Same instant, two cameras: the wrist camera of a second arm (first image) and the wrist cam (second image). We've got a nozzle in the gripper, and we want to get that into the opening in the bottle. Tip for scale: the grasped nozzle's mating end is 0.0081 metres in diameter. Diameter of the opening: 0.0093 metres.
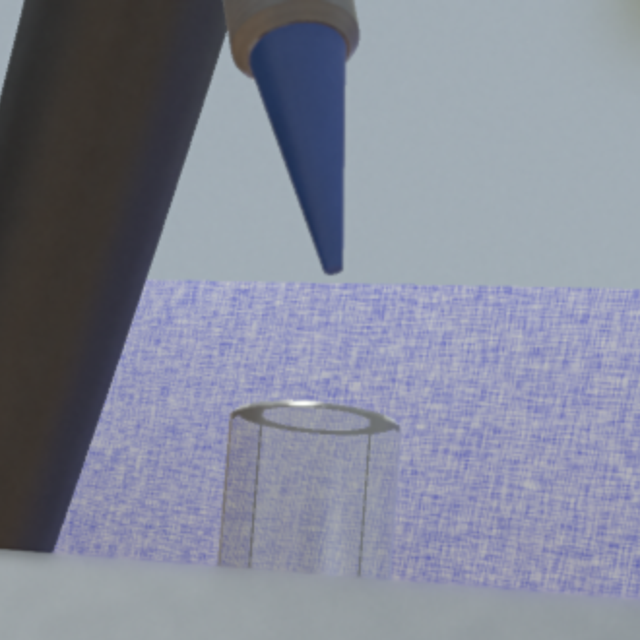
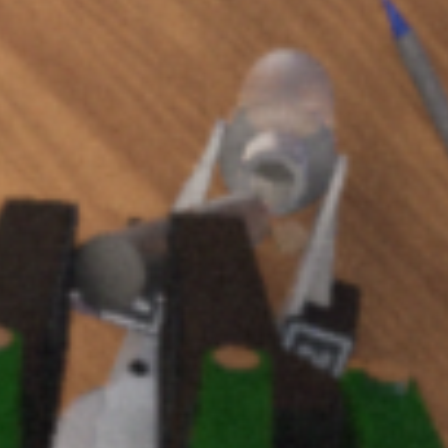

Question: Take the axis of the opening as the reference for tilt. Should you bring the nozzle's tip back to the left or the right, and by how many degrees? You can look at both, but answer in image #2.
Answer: The left, 11°
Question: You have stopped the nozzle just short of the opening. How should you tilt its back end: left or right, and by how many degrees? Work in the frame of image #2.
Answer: Right, 11°
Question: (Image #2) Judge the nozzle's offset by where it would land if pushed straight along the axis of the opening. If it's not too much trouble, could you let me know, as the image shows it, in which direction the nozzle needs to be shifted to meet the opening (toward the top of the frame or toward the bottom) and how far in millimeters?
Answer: Toward the top of the frame, 3 mm
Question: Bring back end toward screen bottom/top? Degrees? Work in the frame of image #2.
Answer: Toward screen bottom, 9°
